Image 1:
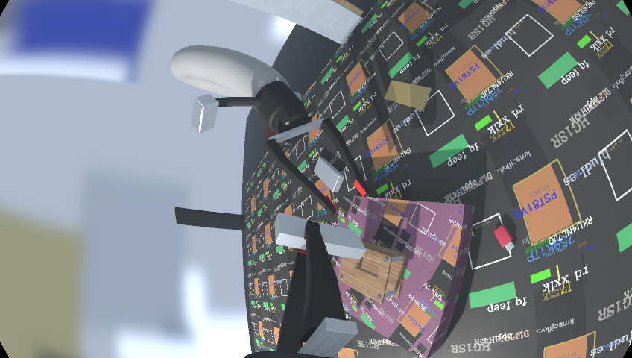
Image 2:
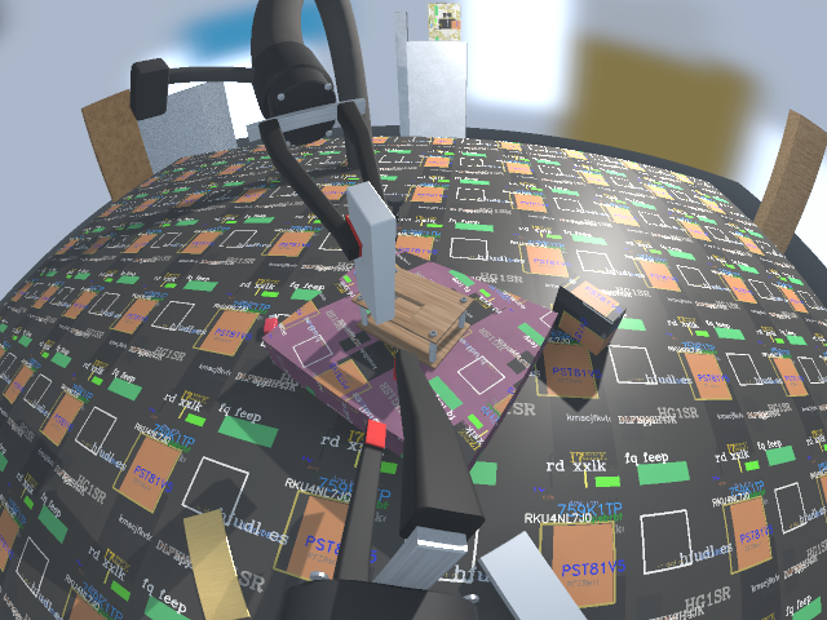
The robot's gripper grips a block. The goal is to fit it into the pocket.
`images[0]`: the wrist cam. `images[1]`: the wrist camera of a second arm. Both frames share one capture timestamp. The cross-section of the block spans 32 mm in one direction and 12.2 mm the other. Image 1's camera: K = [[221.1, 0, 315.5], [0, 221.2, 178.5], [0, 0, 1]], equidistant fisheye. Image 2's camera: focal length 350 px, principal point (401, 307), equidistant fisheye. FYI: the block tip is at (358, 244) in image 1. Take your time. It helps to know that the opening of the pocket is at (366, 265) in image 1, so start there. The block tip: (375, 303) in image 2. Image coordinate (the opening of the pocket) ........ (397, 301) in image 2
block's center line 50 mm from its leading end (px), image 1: (313, 235)
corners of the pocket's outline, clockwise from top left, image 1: (357, 255), (379, 263), (376, 275), (355, 266)
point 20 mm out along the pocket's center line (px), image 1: (352, 266)
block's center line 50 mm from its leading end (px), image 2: (372, 251)
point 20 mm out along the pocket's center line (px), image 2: (396, 280)
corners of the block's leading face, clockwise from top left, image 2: (358, 289), (373, 283), (393, 318), (377, 324)
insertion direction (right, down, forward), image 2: [0.04, 0.74, 0.68]
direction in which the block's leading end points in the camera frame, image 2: [-0.03, 0.55, 0.83]
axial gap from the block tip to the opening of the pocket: 16.4 mm
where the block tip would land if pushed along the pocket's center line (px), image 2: (377, 321)
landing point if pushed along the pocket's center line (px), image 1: (369, 243)

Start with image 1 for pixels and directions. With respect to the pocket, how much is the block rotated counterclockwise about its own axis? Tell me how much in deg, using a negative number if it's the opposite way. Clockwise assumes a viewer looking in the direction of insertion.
-27

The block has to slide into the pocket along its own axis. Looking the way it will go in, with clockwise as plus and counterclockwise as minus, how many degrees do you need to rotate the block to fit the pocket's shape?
-27°

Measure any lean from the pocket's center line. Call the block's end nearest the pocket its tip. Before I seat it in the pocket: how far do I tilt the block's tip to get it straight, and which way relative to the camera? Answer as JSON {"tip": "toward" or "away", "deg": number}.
{"tip": "away", "deg": 8}

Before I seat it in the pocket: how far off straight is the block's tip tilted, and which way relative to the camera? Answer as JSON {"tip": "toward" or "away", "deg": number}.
{"tip": "toward", "deg": 8}

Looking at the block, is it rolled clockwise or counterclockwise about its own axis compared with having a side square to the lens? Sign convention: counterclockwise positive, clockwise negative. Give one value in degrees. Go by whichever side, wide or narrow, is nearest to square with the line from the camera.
-34
